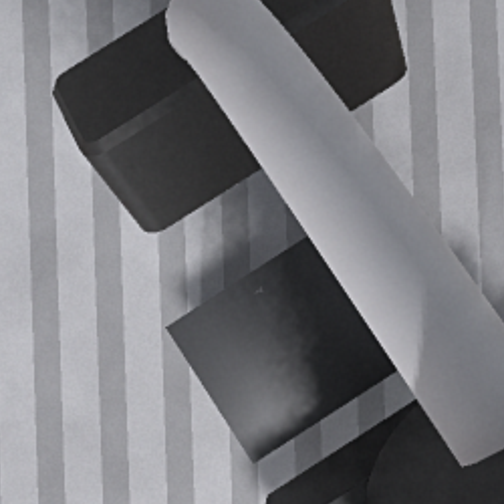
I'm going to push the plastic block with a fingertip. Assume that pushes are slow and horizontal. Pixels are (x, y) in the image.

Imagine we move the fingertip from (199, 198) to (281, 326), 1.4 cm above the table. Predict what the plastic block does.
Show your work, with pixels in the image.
In the image, it goes mostly down.
The center of mass is at (290, 341).
The push's line passes through the center of mass.
Pushing down, through the center of mass, slides it with almost no turn.
Answer: It slides along with almost no turn.
